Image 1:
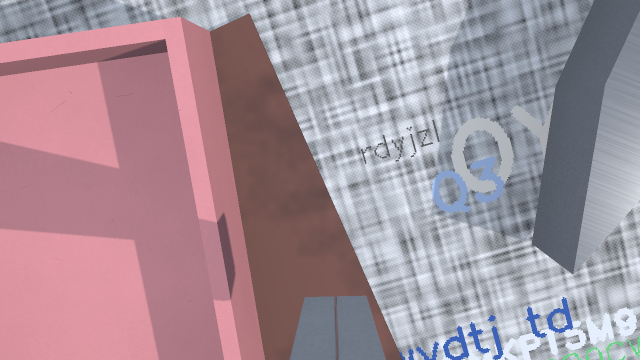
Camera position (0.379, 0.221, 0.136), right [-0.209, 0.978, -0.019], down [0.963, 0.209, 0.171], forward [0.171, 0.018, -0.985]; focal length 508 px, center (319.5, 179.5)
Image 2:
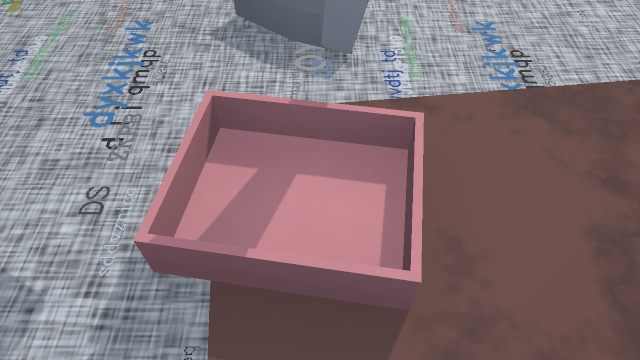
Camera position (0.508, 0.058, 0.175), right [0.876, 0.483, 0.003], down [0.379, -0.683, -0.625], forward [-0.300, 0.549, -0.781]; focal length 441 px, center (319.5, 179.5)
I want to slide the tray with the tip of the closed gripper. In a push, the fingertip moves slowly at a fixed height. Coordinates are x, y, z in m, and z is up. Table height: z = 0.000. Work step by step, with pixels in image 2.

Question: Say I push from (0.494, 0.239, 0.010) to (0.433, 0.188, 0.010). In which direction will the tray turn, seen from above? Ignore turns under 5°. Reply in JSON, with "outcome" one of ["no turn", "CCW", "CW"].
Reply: Center of mass: (297, 193)
Path: (461, 132) to (313, 153)
Looking along the push, its line passes 0.022 m right of the center of mass.
Pushing on the right turns it counterclockwise.
Answer: {"outcome": "CCW"}
